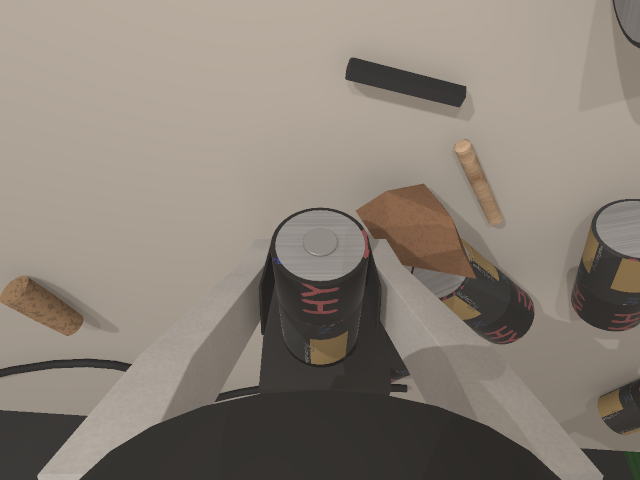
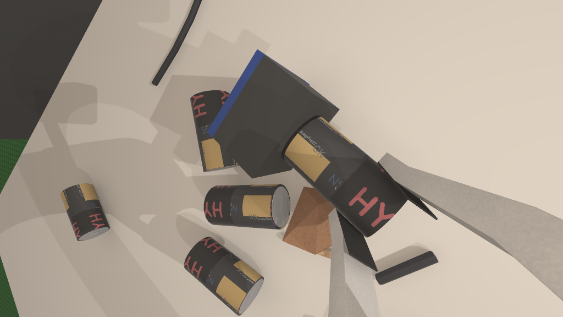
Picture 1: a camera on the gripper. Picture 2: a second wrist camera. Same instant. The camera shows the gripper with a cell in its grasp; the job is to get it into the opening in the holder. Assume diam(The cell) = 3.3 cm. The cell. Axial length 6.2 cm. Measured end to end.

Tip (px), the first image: (320, 329)
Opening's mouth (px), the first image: (321, 330)
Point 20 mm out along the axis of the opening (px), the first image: (321, 307)
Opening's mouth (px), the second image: (301, 138)
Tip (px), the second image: (303, 139)
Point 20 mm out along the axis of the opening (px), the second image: (326, 161)
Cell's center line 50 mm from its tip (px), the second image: (371, 199)
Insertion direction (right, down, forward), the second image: [-0.69, -0.66, 0.31]
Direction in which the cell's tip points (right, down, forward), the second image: [-0.69, -0.66, 0.31]
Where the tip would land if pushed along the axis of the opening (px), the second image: (302, 138)
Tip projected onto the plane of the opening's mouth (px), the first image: (320, 330)
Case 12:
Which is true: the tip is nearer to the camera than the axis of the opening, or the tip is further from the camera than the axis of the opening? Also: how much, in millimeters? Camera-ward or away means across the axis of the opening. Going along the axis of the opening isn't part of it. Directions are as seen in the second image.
Nearer, 0.1 mm
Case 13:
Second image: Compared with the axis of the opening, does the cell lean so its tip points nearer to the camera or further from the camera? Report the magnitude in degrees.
0°
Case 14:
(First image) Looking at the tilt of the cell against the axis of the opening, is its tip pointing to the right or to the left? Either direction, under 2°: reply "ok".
ok
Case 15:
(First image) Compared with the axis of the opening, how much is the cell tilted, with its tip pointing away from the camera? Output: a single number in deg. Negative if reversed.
0
